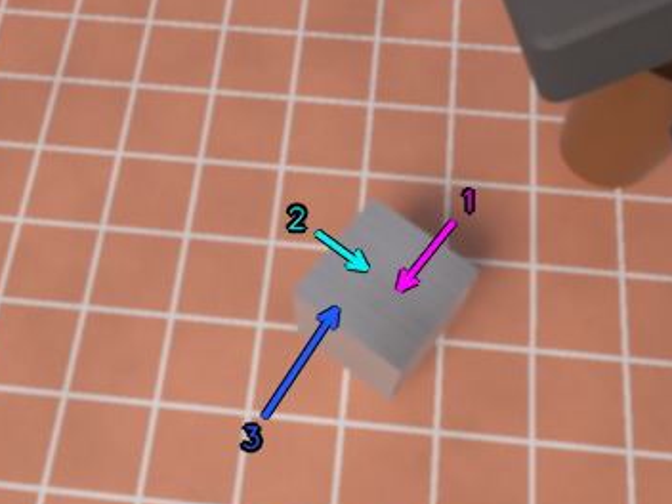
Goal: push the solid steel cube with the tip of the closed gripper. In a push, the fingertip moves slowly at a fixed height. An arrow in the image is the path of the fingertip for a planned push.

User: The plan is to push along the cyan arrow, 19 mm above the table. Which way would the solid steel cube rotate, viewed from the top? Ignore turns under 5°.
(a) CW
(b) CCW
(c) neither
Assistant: a
